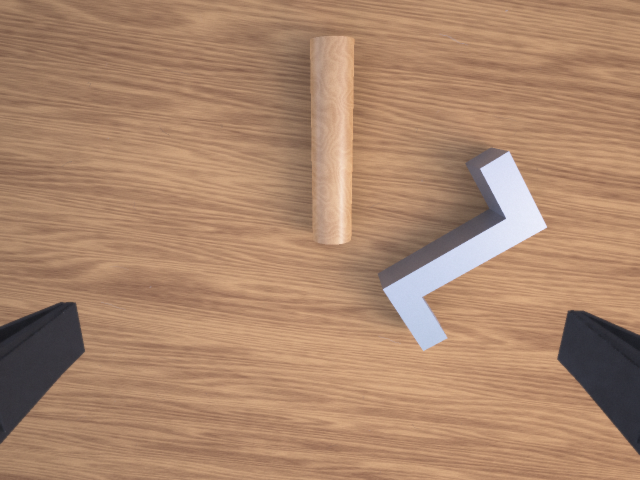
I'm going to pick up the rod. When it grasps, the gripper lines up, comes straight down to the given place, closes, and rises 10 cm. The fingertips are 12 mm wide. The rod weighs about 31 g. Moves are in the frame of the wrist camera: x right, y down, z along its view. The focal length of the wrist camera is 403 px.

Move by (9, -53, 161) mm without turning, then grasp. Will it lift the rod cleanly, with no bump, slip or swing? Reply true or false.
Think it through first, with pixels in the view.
Open fingertips: (248, 186) and (421, 189)
Their height above the table: 6 mm
Way in: clear.
The fingers overlap it by 18 mm from their tips.
Width at the pads: 24 mm
Once gripped, the pads press on it head-on.
Weight: about 31 g
Center of mass: (332, 146), 26 mm horizontally from the middle of where it's gripped
The pads can hold that.
Answer: true

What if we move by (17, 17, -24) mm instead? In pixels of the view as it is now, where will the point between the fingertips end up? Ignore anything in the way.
(424, 466)

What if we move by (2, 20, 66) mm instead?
(324, 344)

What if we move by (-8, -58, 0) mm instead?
(284, 74)

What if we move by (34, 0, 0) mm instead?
(470, 331)

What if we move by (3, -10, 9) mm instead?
(332, 281)

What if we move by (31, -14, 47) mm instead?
(412, 257)

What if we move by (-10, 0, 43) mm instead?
(289, 301)

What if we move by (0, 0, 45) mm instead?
(320, 300)
